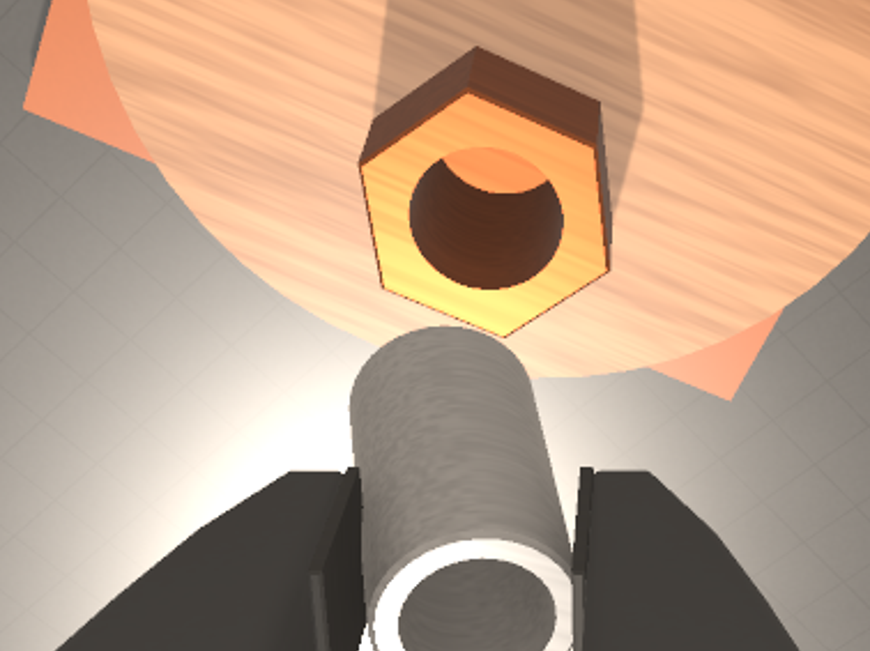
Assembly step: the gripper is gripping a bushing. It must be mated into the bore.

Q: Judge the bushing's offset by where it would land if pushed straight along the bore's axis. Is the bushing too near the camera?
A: Yes

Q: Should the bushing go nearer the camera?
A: No

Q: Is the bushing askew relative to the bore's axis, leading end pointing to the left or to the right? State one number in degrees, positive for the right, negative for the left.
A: -10

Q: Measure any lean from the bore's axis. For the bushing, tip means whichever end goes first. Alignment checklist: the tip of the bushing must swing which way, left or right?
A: right

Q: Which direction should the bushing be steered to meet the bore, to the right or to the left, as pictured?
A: It should be steered to the right.
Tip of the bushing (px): (442, 407)
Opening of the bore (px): (486, 220)
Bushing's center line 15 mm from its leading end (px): (460, 519)
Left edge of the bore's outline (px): (409, 204)
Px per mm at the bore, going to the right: 10.2
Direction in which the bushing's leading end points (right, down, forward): [-0.18, -0.59, 0.79]
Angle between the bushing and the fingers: 14°
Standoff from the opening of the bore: 44 mm
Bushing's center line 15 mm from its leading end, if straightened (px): (421, 517)
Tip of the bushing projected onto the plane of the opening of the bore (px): (486, 173)
